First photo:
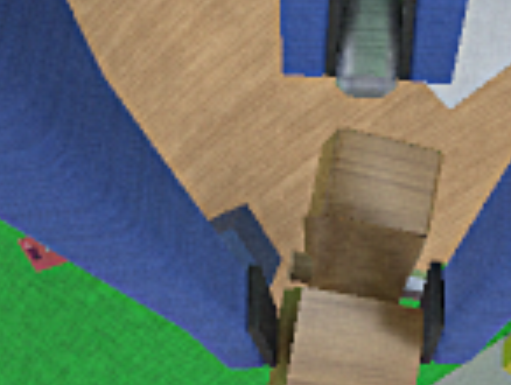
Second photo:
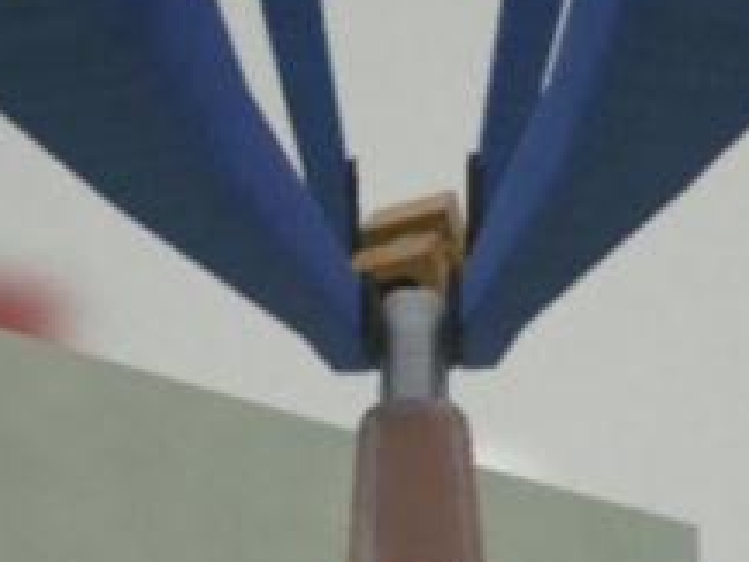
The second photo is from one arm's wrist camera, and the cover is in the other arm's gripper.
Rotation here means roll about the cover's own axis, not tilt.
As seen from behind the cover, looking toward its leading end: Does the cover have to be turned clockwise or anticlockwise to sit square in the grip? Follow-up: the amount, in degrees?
14 degrees anticlockwise
